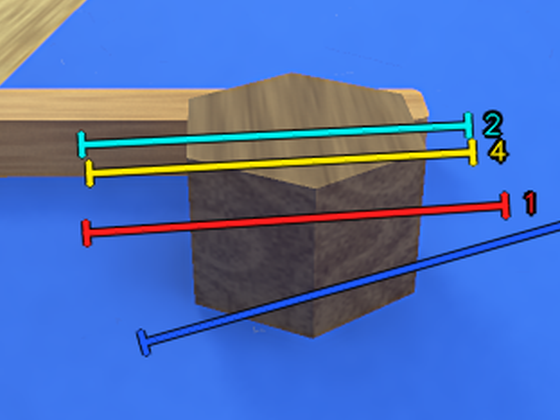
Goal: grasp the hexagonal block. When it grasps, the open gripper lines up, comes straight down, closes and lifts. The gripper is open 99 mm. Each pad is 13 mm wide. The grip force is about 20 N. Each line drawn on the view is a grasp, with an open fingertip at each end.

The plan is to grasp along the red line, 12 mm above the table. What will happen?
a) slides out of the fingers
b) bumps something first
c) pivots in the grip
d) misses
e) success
e
